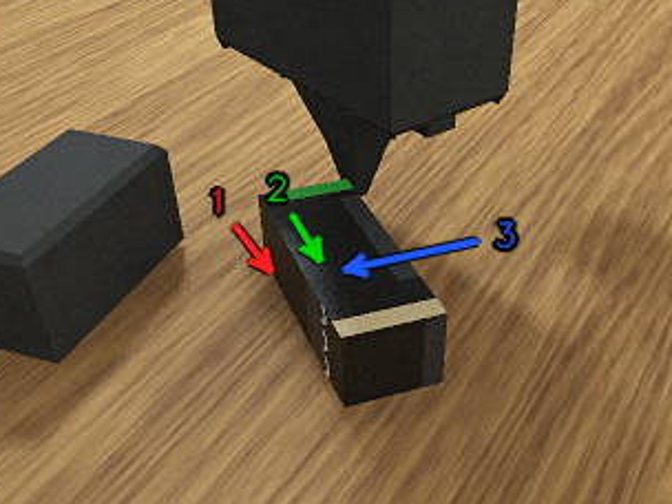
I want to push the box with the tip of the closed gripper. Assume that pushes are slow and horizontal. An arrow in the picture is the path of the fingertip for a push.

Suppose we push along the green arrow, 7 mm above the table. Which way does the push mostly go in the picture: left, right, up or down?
down

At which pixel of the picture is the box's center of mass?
(345, 284)

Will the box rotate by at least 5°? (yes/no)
no
